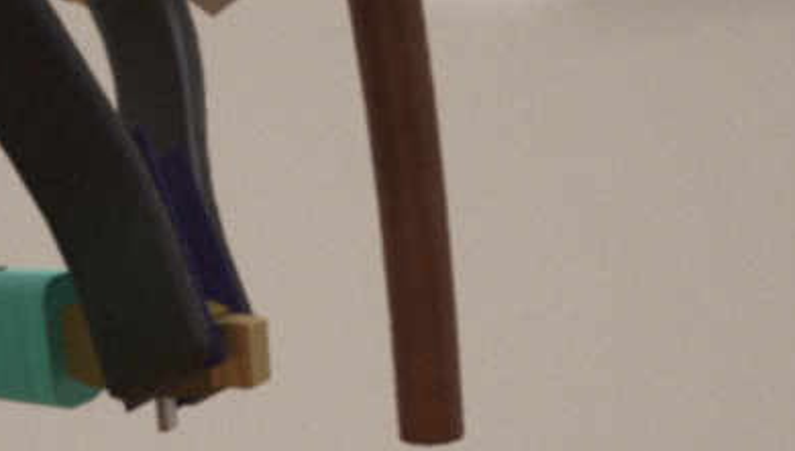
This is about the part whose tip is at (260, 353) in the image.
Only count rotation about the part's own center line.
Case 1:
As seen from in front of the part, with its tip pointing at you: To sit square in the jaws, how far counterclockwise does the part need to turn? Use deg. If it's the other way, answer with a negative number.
-17

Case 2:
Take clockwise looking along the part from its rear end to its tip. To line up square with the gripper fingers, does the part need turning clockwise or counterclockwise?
counterclockwise

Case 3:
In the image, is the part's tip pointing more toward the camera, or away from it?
toward

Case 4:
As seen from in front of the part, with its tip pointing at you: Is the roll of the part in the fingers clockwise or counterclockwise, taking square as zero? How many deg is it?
counterclockwise, 17°
